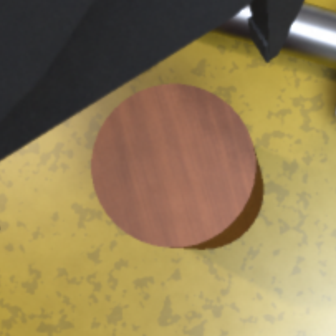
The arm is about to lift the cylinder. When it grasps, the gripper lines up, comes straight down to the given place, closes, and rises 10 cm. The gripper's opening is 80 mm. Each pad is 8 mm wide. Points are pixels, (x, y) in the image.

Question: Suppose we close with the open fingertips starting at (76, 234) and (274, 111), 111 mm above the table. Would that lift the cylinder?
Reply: Yes.
